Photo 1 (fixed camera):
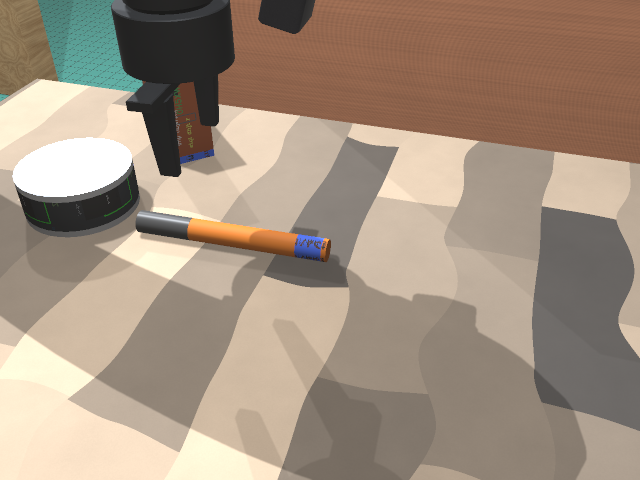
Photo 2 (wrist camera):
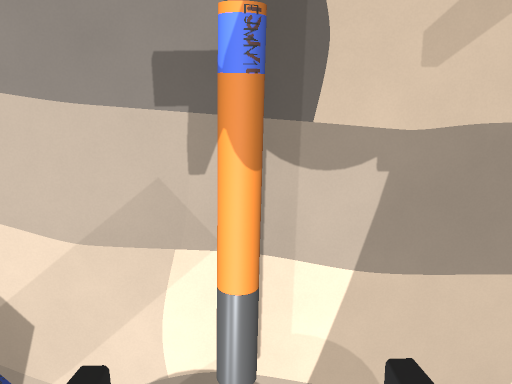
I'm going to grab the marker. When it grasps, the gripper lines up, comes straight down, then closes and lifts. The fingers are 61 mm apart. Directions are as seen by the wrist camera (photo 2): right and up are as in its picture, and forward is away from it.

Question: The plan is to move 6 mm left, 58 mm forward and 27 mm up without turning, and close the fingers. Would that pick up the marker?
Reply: No

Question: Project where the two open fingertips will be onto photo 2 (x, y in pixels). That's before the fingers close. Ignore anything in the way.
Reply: [149, 237] and [320, 234]
